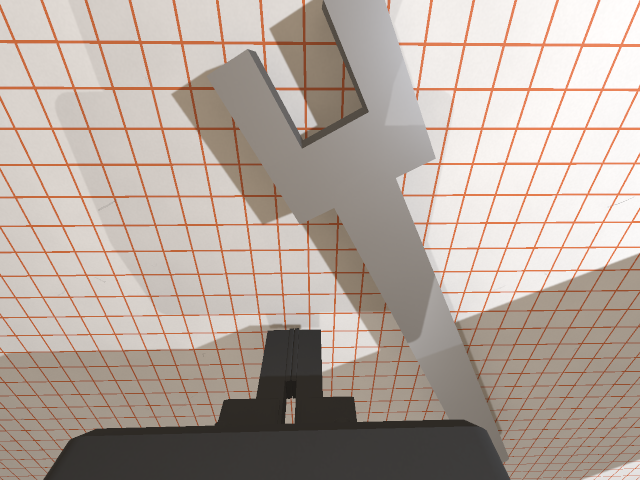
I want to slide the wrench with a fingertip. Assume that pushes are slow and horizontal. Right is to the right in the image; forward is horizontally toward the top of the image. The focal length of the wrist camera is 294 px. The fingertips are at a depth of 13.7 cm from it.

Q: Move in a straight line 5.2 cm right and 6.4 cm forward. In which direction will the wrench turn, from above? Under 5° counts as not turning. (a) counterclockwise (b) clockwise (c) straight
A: b

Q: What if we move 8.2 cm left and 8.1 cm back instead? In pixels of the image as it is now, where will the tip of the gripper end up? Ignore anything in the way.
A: (164, 434)

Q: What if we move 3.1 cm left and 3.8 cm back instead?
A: (239, 388)
